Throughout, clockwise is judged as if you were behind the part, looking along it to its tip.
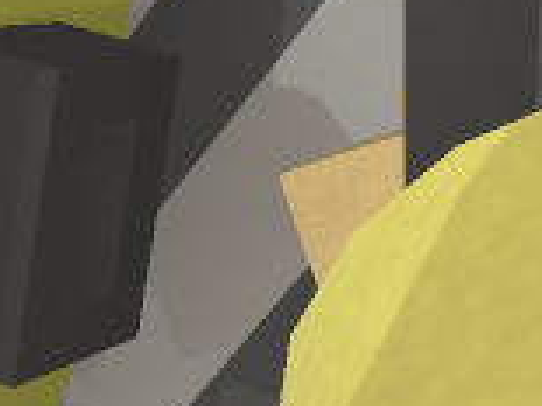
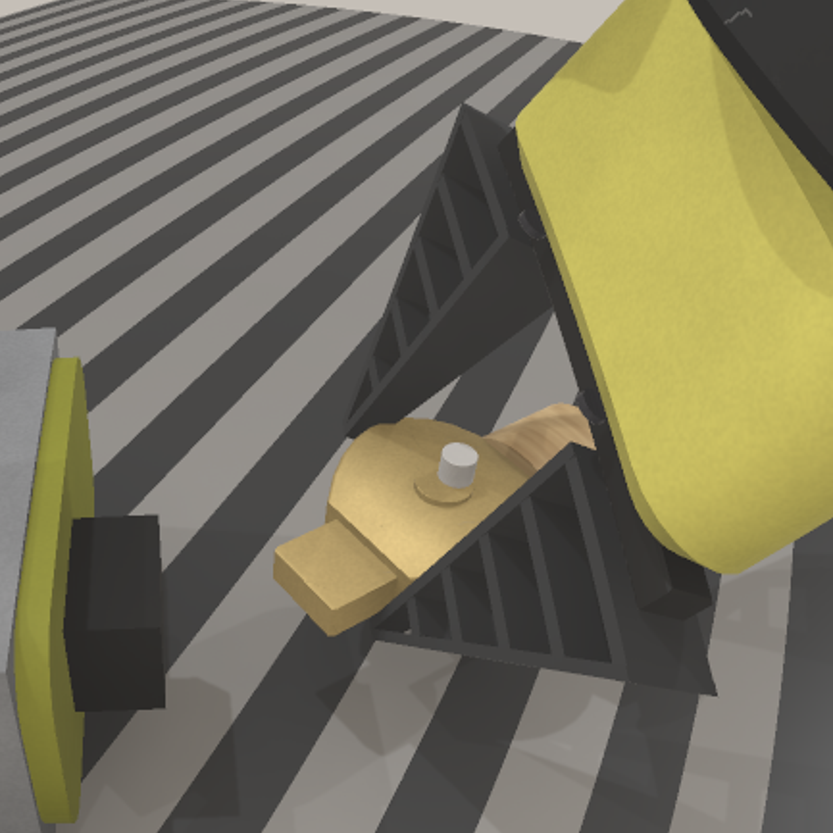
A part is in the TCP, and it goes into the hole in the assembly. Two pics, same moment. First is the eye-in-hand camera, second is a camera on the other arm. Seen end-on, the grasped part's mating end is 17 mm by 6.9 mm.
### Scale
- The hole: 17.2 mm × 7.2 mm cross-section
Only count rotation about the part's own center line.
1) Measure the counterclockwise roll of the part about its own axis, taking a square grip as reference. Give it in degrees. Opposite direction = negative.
-19
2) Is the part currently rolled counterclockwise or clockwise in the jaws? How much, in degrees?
Clockwise, 19°
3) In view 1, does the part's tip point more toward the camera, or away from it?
Away
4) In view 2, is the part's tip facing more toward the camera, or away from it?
Toward
